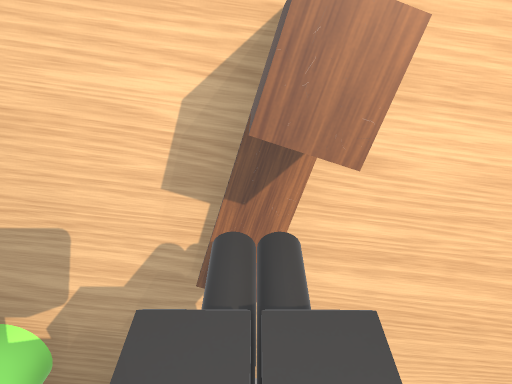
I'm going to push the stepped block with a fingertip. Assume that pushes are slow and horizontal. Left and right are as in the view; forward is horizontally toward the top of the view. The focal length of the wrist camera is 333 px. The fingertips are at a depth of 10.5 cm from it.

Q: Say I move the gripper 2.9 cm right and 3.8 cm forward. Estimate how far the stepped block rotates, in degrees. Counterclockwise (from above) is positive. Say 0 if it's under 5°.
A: 18

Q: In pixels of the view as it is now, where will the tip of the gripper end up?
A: [364, 138]
